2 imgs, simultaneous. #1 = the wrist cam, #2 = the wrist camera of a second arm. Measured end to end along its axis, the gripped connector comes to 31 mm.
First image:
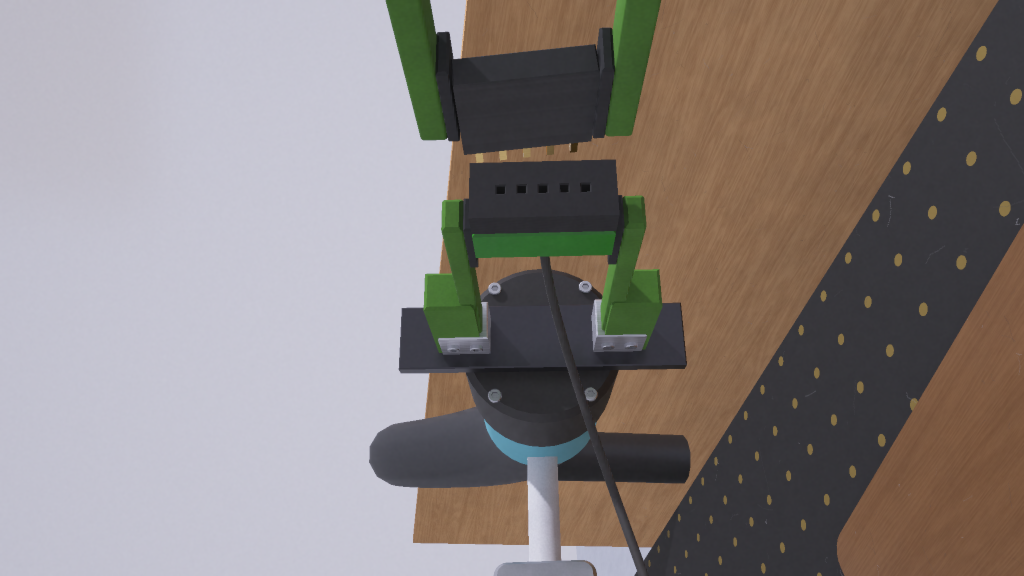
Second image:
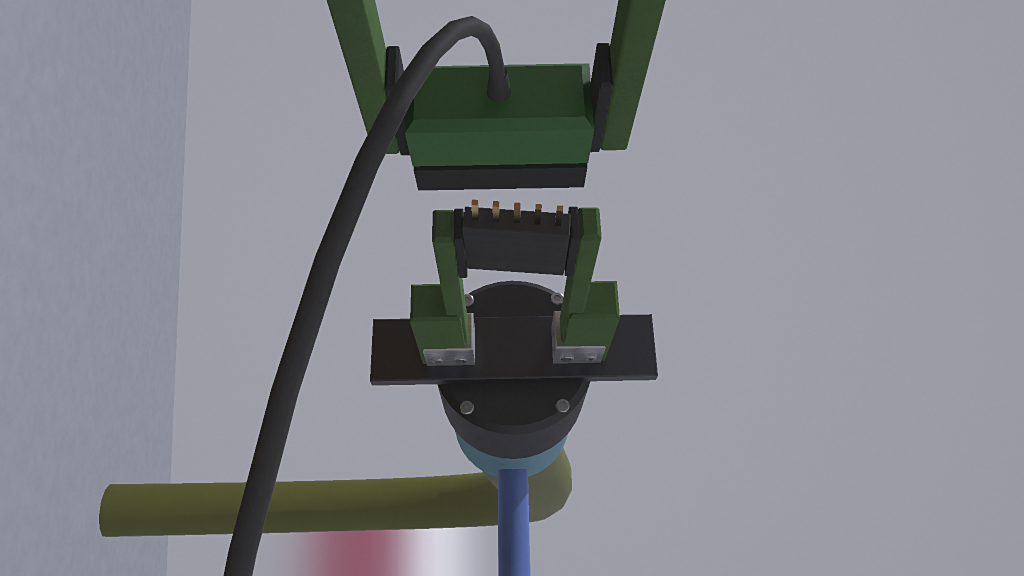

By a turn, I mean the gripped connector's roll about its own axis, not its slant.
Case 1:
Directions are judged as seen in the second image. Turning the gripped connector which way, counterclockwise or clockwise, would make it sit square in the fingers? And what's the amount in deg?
counterclockwise, 6 degrees

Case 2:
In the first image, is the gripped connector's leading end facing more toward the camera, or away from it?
away

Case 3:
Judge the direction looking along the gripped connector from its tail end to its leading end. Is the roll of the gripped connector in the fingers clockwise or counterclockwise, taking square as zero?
counterclockwise
